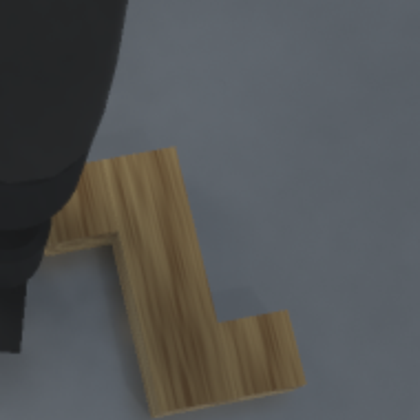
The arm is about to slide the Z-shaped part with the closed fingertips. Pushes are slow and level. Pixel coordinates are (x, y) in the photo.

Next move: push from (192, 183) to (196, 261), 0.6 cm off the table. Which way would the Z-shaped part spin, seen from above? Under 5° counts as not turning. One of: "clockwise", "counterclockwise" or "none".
none
